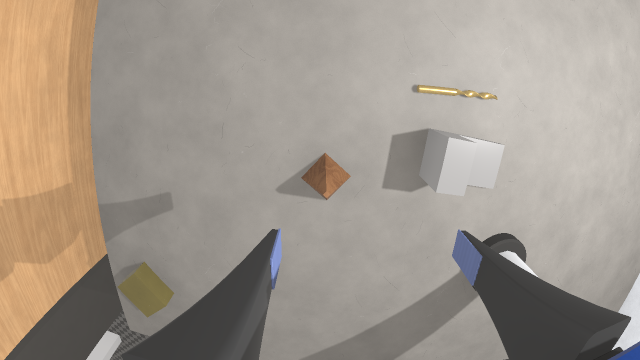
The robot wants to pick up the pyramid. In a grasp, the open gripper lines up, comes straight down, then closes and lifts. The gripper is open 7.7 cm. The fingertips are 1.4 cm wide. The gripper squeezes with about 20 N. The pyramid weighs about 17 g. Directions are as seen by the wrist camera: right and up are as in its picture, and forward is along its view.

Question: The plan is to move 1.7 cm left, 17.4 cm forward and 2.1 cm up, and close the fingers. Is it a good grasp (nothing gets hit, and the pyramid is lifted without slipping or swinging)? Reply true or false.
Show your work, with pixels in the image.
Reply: Open fingertips: (286, 185) and (363, 187)
Their height above the table: 2.4 cm
Way in: clear.
The fingers overlap it by 2.9 cm from their tips.
Width at the pads: 3.1 cm
Once gripped, the pads press on it about 25° from head-on.
Weight: about 17 g
Center of mass: (326, 181), 0.1 cm horizontally from the middle of where it's gripped
The pads can hold that.
Answer: true
